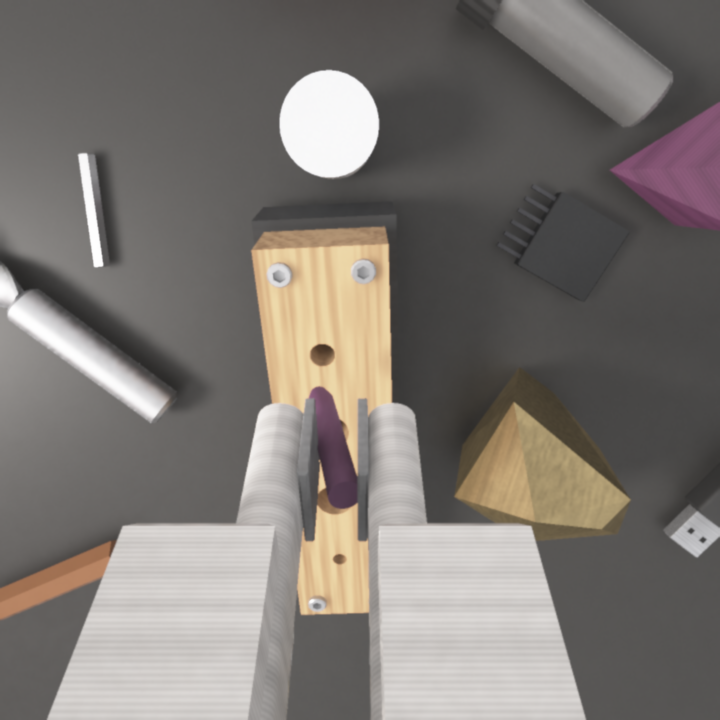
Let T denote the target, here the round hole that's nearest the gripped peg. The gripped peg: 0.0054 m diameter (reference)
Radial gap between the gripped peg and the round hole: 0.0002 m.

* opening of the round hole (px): (322, 355)
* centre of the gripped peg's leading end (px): (318, 393)
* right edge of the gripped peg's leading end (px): (326, 393)
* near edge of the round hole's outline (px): (324, 344)
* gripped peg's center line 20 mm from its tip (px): (332, 448)
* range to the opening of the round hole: 12.5 cm
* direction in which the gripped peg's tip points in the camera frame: [-0.19, -0.43, 0.88]
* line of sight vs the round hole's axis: 26.1°
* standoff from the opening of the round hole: 14.6 mm
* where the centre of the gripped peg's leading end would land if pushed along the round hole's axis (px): (322, 362)
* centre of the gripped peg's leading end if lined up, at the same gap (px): (318, 386)
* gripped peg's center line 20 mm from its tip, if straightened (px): (310, 450)

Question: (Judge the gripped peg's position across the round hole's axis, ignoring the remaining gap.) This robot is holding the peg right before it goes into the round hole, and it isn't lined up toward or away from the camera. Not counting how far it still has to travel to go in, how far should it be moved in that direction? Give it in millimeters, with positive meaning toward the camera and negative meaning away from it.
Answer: +1.8 mm

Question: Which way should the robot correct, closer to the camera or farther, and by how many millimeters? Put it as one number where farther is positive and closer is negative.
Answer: -1.8 mm

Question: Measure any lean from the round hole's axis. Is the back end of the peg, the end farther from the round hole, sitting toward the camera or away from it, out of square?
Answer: Toward the camera

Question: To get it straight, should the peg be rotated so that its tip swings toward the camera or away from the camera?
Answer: Toward the camera
